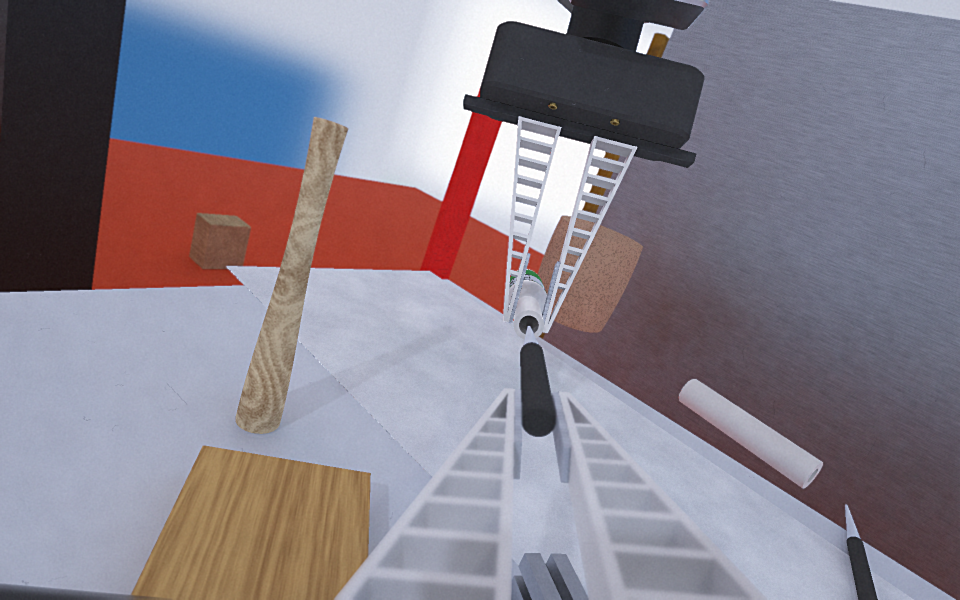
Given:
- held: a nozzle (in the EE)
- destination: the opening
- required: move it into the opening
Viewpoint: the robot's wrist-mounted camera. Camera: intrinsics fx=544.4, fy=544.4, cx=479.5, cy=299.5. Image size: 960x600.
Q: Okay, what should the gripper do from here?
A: It's lined up and straight, so slide it straight in.

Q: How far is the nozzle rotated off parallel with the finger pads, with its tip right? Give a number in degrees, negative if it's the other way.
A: 0

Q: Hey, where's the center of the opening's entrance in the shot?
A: (528, 325)

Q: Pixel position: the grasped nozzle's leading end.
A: (529, 327)

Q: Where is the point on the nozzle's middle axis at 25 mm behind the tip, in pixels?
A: (530, 338)

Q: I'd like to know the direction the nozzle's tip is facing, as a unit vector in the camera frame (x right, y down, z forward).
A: [0.07, -0.14, 0.99]

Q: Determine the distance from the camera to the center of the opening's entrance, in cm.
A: 27.4 cm

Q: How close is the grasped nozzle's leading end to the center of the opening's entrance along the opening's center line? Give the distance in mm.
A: Hard to tell when looking along the axis: probably 0 to 19 mm. A side view would settle it.

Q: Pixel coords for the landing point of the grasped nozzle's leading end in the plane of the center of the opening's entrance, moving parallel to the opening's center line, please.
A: (528, 325)

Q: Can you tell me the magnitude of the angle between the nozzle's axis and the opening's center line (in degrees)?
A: 0
